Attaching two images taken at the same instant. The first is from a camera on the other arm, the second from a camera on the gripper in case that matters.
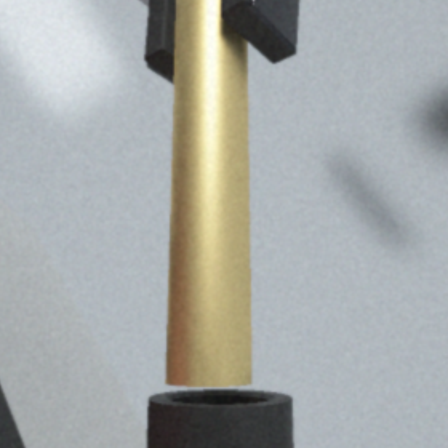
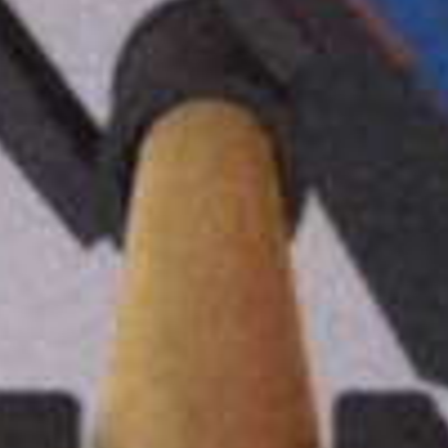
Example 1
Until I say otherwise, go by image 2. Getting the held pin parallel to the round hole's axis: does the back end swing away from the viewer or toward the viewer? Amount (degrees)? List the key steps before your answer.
If it were straight, the held pin would be seen about 16° from end-on
It's seen about 17° from end-on
Its back end leans 17 - 16 = 1° away from the viewer, so its leading end points toward the viewer
So: Toward, 1°
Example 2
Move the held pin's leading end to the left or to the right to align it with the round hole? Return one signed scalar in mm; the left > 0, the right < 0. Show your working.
Leading end at (206, 167), round hole at (201, 181)
Gap along the axis ≈ 2.2 mm
Pushed straight in, it lands at (206, 160)
Its miss has a component of 5.1 px to the right
Scale that way ≈ 9.59 px/mm
Offset = 5.1 / 9.59 = 0.5 mm
So: 0.5
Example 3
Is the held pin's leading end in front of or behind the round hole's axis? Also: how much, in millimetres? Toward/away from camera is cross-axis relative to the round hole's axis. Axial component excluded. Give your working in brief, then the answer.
Image 2: leading end at (206, 167), round hole at (201, 181)
Image 1: leading end at (208, 383), round hole at (220, 396)
Let g be the gap along the axis, d the offset away from image 2's camera, and s the offset to the right in image 2
s ≈ 0.5 mm
In image 2 it looks -1.4 mm out along the axis: 0.29 g + 0.96 d - 0.01 s = -1.4
In image 1 it looks 2.0 mm out along the axis: 0.99 g + 0.09 d + 0.08 s = 2.0
Solving: g = 2.2 mm, d = -2.1 mm
So: In front, 2.1 mm
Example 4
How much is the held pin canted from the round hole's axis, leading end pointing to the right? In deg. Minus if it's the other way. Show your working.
Leading end at (206, 167)
50 mm back along its center line: (205, 412)
If it were straight, that would be at (199, 403)
The difference has a component of 6.9 px to the right
At about 15.99 px/mm, that's 6.9 / 15.99 = 0.4 mm
Its back end leans asin(0.4 / 50) = 0° that way
So: 0
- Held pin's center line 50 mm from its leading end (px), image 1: (211, 97)
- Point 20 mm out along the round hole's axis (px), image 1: (220, 272)
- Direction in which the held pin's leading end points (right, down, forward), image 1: [0.00, 0.97, -0.23]
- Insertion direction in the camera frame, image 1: [0.00, 0.98, -0.22]
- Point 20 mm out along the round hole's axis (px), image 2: (197, 251)
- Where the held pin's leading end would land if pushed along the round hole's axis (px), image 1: (208, 397)
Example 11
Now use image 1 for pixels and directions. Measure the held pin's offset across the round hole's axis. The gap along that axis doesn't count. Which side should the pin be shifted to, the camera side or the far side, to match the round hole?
The far side, 1.2 mm.
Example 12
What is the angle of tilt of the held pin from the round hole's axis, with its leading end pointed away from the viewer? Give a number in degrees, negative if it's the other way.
-1
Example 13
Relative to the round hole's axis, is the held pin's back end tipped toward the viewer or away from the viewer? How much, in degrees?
Away, 1°
